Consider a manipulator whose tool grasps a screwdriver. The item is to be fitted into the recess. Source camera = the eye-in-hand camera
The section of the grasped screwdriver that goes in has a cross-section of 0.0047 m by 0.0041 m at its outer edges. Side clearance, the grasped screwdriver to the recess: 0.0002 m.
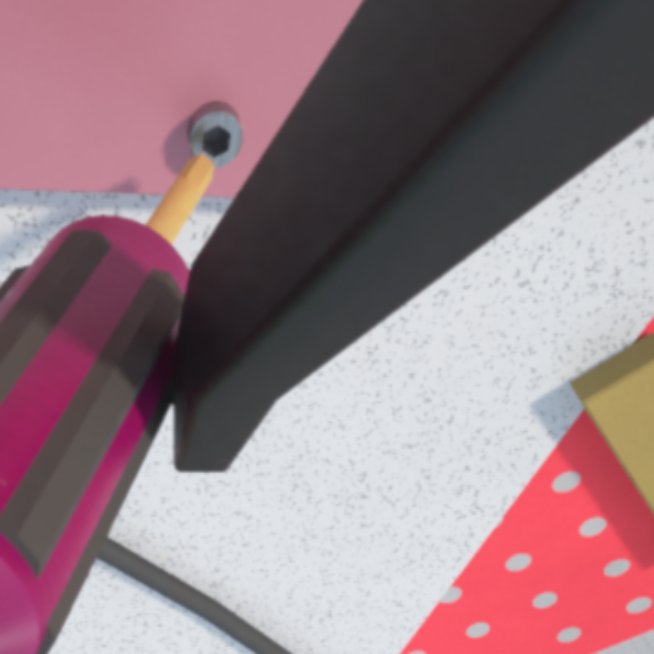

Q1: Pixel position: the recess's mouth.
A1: (216, 141)
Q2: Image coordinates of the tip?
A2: (200, 168)
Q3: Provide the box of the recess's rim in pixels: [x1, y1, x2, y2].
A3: [202, 125, 230, 157]
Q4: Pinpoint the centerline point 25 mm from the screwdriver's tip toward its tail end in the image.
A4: (157, 236)
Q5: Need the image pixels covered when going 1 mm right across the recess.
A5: 6.4
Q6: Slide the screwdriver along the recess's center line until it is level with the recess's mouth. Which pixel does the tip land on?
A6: (197, 151)
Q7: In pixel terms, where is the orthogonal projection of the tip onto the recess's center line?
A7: (220, 158)
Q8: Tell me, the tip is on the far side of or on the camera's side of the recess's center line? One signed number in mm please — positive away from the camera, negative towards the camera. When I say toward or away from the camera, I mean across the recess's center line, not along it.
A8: 0.5
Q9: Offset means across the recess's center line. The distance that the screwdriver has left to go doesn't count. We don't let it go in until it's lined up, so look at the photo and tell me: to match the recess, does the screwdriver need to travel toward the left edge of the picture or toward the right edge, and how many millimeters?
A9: Toward the right edge, 3.2 mm
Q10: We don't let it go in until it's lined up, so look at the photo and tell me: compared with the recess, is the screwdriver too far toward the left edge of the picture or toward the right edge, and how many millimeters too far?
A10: Toward the left edge, 3.2 mm
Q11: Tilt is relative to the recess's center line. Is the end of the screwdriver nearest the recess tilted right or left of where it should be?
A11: right
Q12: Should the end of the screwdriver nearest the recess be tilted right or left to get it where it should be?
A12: left
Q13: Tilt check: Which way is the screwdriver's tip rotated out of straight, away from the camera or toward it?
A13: The tip is rotated 7° away from the camera.
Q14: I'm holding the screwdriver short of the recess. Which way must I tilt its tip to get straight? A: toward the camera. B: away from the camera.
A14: A
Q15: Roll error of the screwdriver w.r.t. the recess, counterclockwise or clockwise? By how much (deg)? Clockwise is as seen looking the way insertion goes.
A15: 2° counterclockwise
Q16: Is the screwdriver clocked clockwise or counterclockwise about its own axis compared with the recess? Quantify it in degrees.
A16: 2° counterclockwise
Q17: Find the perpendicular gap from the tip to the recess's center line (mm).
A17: 3.2
